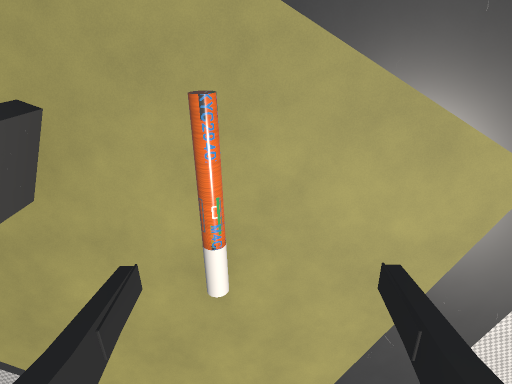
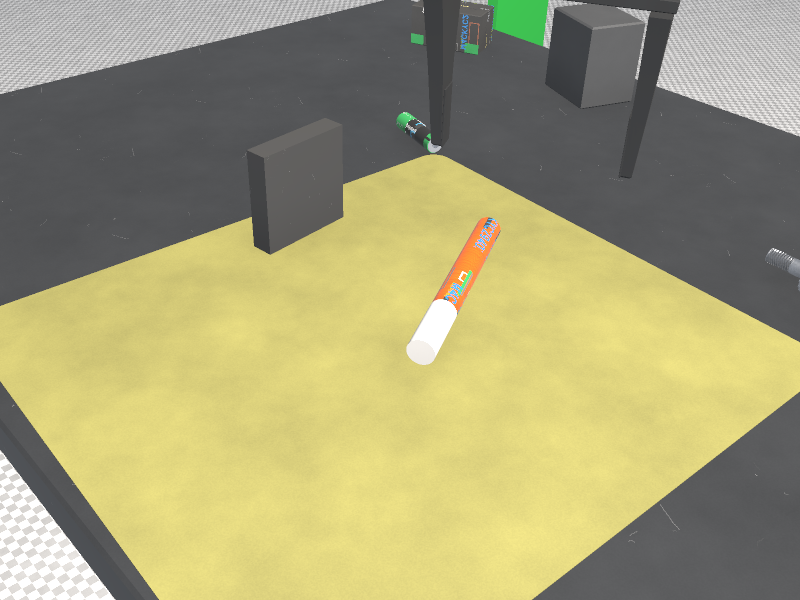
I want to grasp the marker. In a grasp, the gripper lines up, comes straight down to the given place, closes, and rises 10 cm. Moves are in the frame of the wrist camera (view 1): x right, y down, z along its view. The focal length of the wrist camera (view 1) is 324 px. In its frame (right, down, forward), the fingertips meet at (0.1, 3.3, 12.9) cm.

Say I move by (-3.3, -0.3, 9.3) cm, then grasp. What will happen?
It's held firmly, and lifts cleanly.
